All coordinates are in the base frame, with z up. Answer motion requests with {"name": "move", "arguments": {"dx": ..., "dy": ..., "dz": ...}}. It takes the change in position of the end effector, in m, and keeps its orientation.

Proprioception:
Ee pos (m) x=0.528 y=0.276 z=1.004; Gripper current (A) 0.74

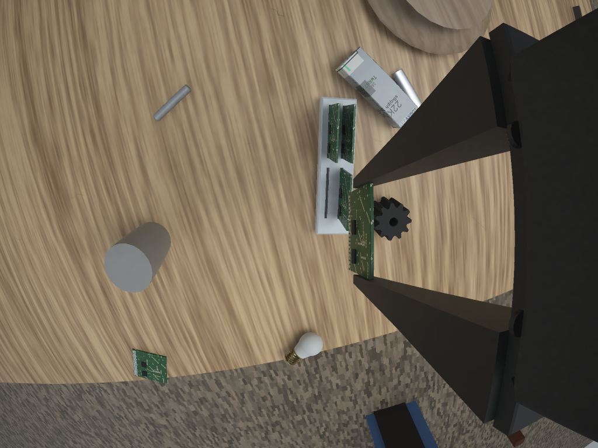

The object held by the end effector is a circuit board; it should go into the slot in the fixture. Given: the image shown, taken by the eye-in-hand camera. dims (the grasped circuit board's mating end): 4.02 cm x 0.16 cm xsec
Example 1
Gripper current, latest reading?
0.74 A
